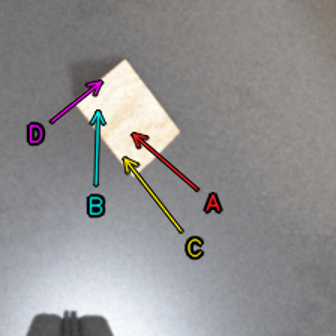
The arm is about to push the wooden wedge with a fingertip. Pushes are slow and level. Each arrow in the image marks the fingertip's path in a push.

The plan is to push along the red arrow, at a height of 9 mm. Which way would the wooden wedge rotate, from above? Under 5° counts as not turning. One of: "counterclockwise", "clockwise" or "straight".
straight
